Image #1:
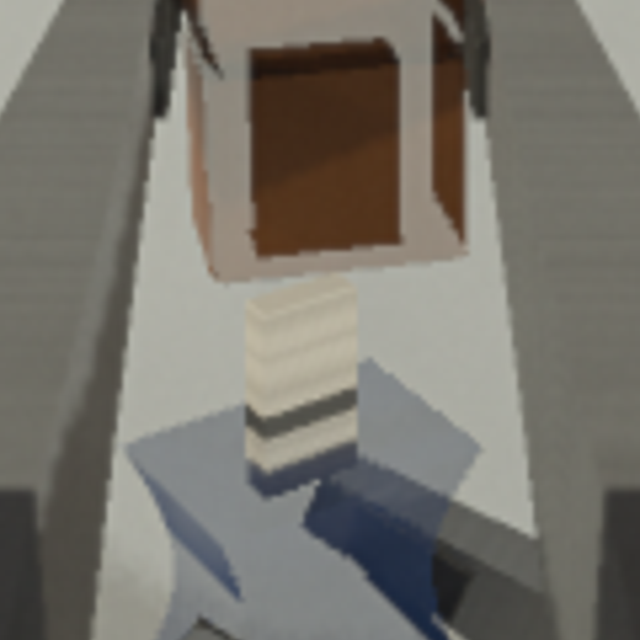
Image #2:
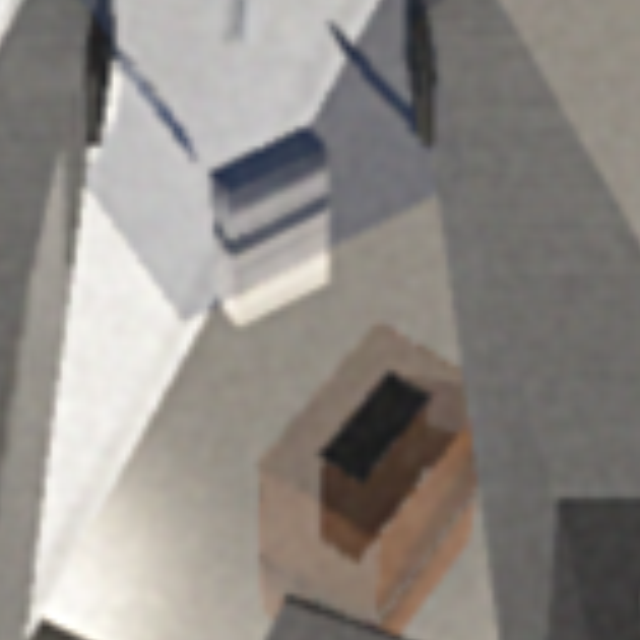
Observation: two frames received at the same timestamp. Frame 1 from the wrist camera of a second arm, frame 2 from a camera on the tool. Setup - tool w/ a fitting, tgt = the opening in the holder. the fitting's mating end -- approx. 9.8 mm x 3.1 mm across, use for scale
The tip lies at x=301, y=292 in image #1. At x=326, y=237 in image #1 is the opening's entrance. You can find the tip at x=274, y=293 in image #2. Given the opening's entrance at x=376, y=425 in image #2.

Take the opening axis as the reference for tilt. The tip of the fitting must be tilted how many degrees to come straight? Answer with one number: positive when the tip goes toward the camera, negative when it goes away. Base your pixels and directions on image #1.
-2°

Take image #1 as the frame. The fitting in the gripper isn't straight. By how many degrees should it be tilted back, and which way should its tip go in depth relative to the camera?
2°, tip away from the camera

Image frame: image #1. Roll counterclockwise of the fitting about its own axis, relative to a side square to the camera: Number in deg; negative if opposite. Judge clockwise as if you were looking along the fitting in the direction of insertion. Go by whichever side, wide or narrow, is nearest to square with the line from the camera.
-32
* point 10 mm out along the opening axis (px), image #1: x=328, y=348
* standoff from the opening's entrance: 10.8 mm
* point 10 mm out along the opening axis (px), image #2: x=380, y=364
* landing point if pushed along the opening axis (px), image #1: x=298, y=178
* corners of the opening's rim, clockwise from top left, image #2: x=389, y=372, x=429, y=396, x=361, y=480, x=321, y=454
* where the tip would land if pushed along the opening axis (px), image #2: x=274, y=360
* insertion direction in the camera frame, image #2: [0.02, 0.68, 0.73]

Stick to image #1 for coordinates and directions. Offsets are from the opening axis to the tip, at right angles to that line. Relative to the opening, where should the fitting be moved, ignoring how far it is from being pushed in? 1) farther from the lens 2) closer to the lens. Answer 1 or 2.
2
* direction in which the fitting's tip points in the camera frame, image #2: [0.04, 0.71, 0.71]

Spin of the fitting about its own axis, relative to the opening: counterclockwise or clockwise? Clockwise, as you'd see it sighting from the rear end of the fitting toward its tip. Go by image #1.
clockwise

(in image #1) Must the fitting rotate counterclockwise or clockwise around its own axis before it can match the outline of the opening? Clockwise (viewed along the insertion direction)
counterclockwise
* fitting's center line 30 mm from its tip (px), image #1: x=302, y=578

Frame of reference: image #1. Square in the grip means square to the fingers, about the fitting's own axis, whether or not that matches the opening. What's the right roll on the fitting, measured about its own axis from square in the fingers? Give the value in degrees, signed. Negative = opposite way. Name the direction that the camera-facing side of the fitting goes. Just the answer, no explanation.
-31
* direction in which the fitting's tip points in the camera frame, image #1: [0.00, -0.93, -0.36]
